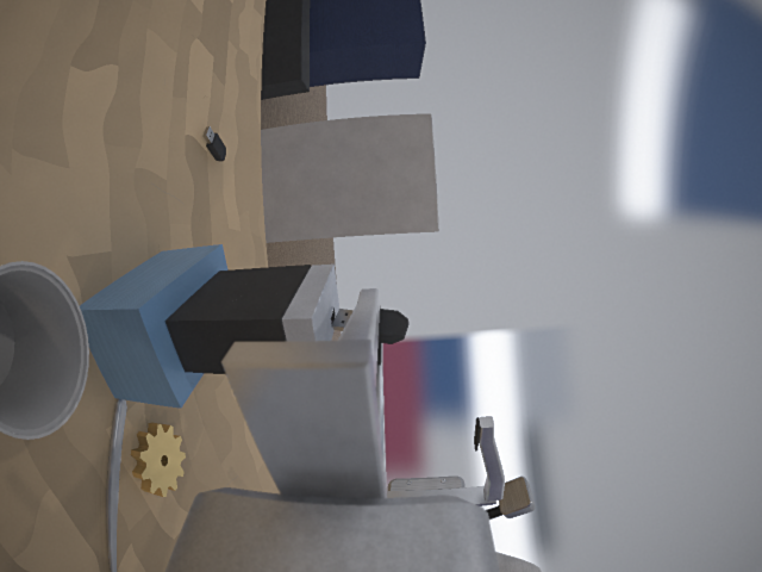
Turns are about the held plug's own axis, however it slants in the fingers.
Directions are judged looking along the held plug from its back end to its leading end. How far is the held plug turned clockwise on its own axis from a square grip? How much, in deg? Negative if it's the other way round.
-24
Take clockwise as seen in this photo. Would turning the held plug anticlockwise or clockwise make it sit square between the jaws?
Clockwise
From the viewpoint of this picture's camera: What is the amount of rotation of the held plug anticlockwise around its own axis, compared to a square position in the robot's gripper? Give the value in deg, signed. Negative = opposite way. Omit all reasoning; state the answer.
24
